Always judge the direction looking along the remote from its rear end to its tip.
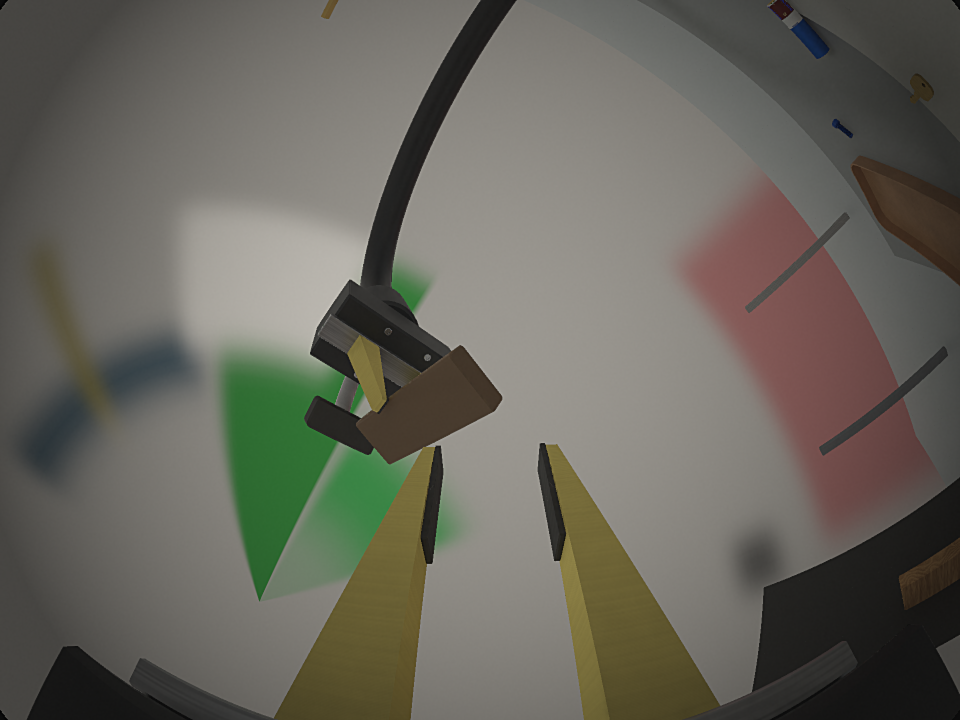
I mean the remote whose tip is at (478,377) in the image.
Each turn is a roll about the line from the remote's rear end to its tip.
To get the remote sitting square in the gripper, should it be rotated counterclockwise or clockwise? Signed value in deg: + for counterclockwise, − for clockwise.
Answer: -27
